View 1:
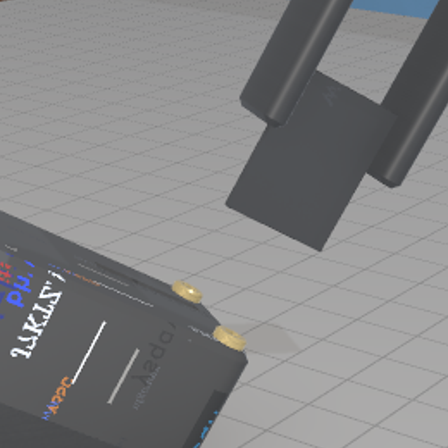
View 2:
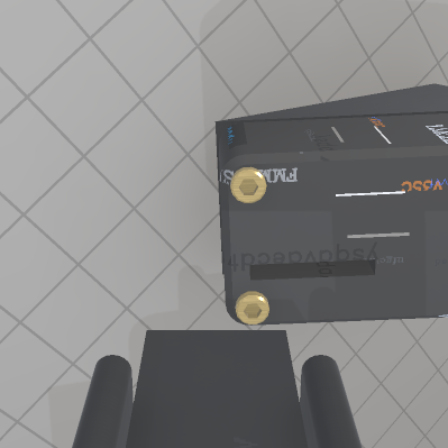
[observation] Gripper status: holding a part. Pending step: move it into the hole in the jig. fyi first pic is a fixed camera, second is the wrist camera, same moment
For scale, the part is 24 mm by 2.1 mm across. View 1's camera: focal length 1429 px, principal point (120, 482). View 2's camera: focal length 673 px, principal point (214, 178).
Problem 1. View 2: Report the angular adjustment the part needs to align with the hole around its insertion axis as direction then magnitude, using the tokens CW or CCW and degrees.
CCW 3
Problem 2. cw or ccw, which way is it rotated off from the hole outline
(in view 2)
cw
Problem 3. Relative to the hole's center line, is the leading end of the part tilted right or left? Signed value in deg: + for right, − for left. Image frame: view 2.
0
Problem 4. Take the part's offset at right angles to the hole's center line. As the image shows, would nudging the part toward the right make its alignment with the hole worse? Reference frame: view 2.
No
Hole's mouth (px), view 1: (147, 286)
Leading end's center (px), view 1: (273, 228)
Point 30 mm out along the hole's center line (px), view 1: (216, 156)
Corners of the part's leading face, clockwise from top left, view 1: (224, 204), (317, 249), (320, 252), (227, 207)
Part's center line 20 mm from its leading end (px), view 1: (320, 142)
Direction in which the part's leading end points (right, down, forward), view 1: [-0.46, 0.83, 0.30]
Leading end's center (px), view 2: (216, 335)
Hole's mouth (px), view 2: (312, 270)
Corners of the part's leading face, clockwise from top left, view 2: (146, 329), (285, 329), (285, 340), (147, 340)
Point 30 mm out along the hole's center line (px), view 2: (338, 353)
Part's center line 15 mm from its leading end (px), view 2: (216, 388)
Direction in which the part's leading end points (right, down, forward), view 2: [0.00, -0.32, 0.95]
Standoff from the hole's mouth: 21.7 mm
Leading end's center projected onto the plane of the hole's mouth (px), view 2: (215, 277)
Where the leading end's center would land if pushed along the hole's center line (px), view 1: (223, 318)
